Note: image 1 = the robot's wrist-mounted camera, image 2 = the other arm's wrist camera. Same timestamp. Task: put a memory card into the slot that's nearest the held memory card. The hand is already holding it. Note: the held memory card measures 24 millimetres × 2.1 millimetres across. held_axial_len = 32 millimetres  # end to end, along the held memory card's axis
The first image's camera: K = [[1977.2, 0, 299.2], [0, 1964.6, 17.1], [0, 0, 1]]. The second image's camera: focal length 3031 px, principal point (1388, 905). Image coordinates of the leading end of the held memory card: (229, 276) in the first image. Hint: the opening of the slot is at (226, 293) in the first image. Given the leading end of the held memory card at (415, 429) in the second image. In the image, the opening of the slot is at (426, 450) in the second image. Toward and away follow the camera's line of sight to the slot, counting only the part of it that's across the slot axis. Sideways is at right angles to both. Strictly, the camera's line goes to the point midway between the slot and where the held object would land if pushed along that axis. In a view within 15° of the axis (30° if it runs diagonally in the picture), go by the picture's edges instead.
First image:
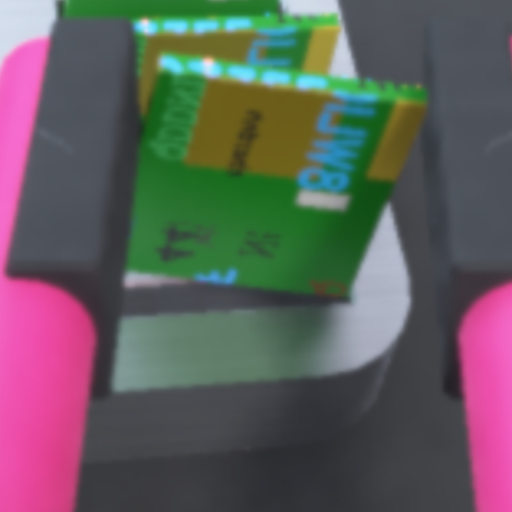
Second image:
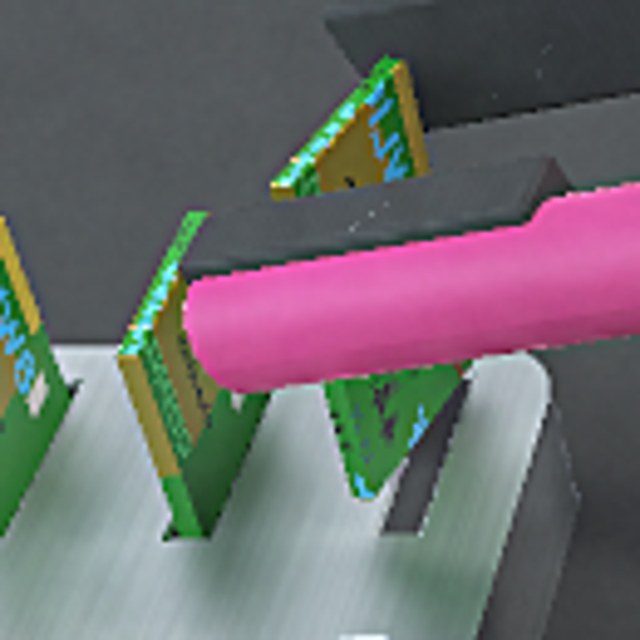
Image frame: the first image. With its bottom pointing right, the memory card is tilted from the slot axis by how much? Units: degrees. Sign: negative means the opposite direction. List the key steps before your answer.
Bottom at (229, 276)
30 mm back along its center line: (291, 92)
If it were straight, that would be at (277, 88)
The difference has a component of 14.2 px right
At about 11.34 px/mm, that's 14.2 / 11.34 = 1.3 mm
Its upper end leans asin(1.3 / 30) = 2° that way, so its bottom points left
So: -2
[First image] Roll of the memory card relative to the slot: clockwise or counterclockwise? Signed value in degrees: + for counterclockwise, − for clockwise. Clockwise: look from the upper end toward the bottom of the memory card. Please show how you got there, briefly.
Across its bottom, its midline runs from (109, 262) to (347, 290)
Matched to the slot, that would run from (110, 280) to (345, 271)
So it's rolled about 11° clockwise
So: -11
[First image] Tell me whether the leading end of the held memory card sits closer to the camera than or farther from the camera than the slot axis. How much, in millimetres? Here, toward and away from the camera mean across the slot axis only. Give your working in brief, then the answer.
The first image: bottom at (229, 276), slot at (226, 293)
The second image: bottom at (415, 429), slot at (426, 450)
Let g be the gap along the axis, d the offset away from the first image's camera, and s the offset to the right in the first image
s ≈ -0.1 mm
In the first image it looks 1.7 mm out along the axis: 0.56 g + 0.83 d = 1.7
In the second image it looks 2.1 mm out along the axis: 0.83 g + 0.36 d + 0.41 s = 2.1
Solving: g = 2.4 mm, d = 0.4 mm
So: 0.4 mm farther
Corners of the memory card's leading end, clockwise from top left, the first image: (110, 253), (347, 281), (347, 298), (108, 270)
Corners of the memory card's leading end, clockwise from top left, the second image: (454, 361), (474, 363), (374, 501), (352, 499)
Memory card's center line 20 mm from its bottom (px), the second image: (369, 241)
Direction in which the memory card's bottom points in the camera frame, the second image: [0.00, 0.74, 0.67]
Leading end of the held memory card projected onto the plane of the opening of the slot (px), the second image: (421, 450)
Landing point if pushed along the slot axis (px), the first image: (226, 289)
